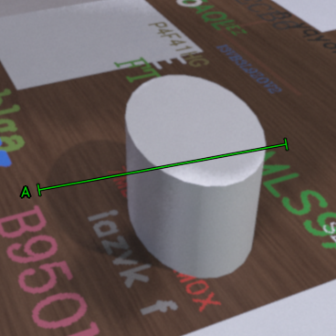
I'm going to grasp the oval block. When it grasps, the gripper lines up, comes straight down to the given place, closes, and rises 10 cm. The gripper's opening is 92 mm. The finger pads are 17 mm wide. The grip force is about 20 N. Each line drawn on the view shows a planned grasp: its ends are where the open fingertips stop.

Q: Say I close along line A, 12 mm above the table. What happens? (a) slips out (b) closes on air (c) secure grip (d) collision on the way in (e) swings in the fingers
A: c
